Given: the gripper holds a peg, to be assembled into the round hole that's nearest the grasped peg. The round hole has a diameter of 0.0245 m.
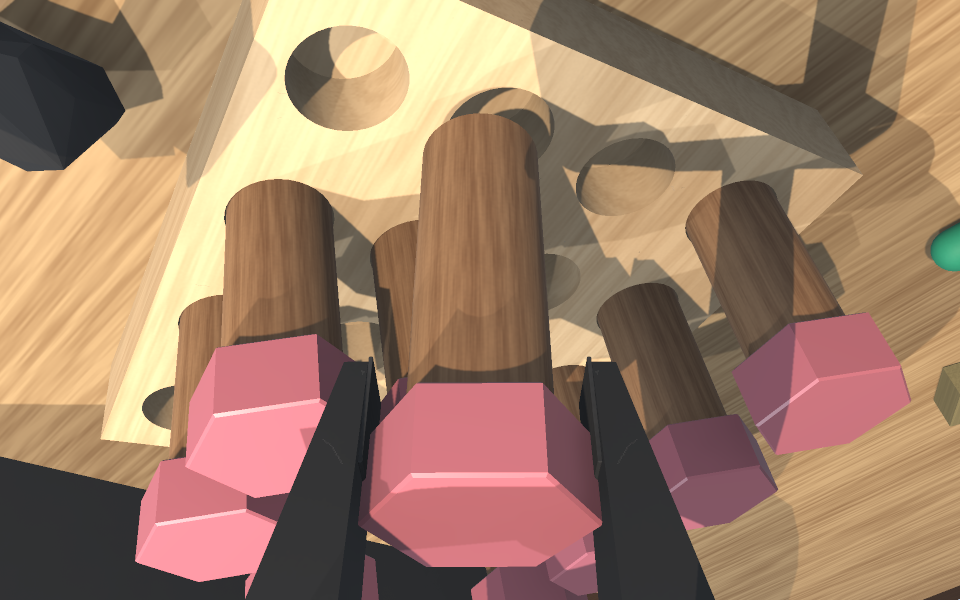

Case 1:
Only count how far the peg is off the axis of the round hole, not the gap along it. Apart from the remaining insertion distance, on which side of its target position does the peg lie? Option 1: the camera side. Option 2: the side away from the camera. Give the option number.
1
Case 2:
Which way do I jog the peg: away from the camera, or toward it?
away
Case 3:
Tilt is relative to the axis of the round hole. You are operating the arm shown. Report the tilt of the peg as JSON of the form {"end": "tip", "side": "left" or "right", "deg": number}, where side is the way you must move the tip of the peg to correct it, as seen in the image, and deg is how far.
{"end": "tip", "side": "left", "deg": 9}
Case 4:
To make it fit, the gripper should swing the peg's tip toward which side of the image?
Left
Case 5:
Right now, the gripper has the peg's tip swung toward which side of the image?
Right
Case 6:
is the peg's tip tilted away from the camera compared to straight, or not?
yes
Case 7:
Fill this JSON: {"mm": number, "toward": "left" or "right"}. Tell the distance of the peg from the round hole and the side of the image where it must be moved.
{"mm": 5.4, "toward": "right"}
